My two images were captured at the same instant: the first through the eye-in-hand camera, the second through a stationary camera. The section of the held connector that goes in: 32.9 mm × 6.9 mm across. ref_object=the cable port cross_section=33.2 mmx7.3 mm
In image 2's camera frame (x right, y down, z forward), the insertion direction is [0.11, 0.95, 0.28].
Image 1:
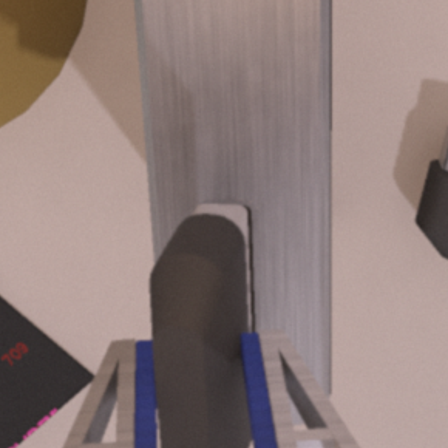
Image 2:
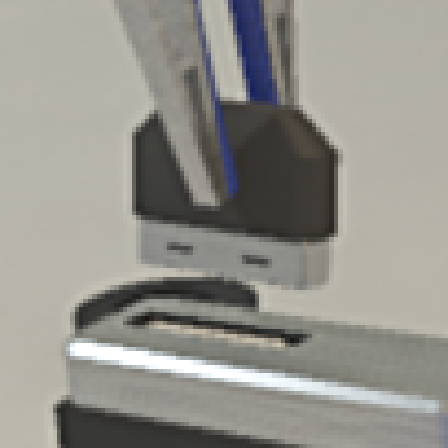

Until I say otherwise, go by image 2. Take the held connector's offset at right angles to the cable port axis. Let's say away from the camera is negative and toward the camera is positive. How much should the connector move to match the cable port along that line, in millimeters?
-3.0 mm
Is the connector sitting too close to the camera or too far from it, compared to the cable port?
Too close
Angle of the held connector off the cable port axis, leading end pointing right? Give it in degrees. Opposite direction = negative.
-7
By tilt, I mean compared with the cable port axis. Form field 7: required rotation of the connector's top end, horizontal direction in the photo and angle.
Left, 7°
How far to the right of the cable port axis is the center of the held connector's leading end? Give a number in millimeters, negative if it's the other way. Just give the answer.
+3.4
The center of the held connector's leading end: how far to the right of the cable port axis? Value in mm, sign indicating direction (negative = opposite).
+3.4
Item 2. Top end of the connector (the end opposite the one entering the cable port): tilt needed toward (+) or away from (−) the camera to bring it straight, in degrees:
5°
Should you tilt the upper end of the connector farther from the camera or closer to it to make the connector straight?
closer
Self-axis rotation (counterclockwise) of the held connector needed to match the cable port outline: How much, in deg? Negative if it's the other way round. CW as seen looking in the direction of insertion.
0
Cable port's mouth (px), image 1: (230, 307)
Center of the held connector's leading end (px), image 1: (226, 313)
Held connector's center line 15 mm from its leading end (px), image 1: (202, 367)
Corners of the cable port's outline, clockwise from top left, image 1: (200, 205), (251, 204), (258, 402), (211, 401)
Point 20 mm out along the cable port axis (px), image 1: (222, 381)
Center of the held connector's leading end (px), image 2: (231, 272)
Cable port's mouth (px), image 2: (215, 329)
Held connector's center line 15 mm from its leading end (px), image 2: (232, 175)
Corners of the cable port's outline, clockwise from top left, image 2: (119, 324), (147, 310), (316, 335), (288, 350)
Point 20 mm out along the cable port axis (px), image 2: (202, 206)
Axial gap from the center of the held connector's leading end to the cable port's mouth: 9.8 mm
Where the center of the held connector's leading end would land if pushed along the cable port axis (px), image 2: (238, 333)
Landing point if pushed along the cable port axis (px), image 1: (230, 280)
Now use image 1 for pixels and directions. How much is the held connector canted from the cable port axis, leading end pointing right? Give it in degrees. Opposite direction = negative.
+8
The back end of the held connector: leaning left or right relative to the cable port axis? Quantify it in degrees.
8° left
